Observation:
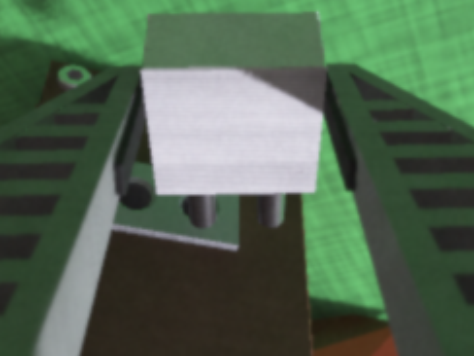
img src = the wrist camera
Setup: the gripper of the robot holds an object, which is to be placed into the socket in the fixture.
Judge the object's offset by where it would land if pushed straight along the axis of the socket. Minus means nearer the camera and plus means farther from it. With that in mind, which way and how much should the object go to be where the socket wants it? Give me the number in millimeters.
+2 mm
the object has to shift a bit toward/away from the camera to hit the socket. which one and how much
away, 2 mm
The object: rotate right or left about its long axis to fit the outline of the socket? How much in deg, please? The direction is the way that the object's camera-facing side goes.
1 degree left
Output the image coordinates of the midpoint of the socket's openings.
[167, 199]
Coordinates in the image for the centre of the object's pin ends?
[236, 217]
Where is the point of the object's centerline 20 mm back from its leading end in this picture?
[235, 137]
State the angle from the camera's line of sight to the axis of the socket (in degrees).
40
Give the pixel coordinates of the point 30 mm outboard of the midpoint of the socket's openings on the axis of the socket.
[207, 80]
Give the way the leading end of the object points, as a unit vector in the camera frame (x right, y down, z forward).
[-0.02, 0.70, 0.71]
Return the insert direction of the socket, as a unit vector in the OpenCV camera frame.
[-0.29, 0.67, 0.69]
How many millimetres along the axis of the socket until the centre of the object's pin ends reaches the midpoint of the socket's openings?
5 mm
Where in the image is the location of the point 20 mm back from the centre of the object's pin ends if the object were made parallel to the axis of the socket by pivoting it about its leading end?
[270, 142]
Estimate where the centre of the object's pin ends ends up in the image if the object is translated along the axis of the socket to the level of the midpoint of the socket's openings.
[229, 233]
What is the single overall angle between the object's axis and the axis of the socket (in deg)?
16
